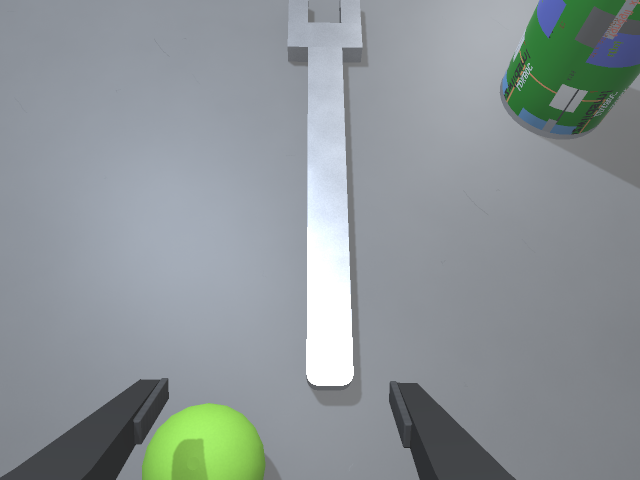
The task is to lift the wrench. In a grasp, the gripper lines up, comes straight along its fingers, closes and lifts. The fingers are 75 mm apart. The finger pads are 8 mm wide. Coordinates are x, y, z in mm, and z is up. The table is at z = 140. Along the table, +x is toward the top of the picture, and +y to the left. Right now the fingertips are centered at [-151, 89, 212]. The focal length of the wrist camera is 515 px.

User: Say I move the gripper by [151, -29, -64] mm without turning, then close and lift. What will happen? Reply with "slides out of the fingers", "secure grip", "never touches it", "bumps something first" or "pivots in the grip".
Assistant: secure grip

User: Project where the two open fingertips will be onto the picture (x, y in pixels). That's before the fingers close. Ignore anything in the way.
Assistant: [278, 141] and [407, 144]
